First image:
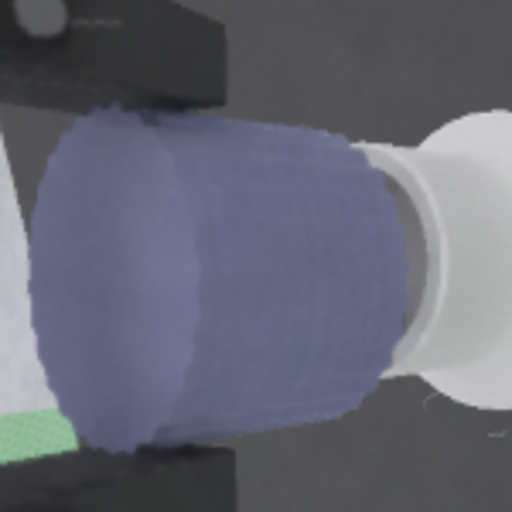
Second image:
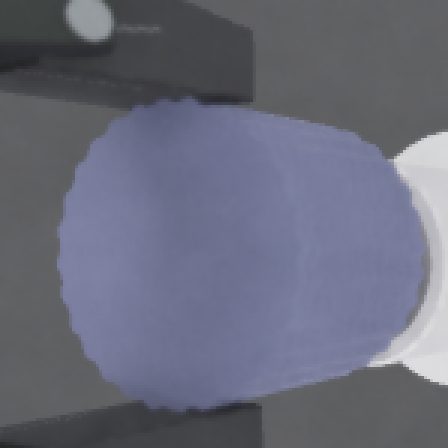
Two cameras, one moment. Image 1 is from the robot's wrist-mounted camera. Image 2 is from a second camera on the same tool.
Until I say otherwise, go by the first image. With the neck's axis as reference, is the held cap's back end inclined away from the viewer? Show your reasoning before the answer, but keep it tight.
If it were straight, the held cap would be seen about 50° from end-on
It's seen about 54° from end-on
Its back end leans 54 - 50 = 4° away from the viewer, so its leading end points toward the viewer
Answer: yes
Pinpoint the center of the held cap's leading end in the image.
[310, 275]
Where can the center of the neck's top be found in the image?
[355, 261]
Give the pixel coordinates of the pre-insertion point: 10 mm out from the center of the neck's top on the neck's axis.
[299, 261]
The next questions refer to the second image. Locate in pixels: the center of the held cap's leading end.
[314, 252]
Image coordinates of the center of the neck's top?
[359, 262]
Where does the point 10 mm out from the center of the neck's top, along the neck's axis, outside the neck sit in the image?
[316, 264]
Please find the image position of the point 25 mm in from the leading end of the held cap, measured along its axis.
[187, 254]
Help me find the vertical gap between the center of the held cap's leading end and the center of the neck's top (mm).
9.1 mm
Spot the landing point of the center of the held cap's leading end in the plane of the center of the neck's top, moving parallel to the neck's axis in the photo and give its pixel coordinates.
[353, 251]
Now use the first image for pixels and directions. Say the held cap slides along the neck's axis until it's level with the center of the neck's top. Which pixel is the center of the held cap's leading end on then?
[361, 274]
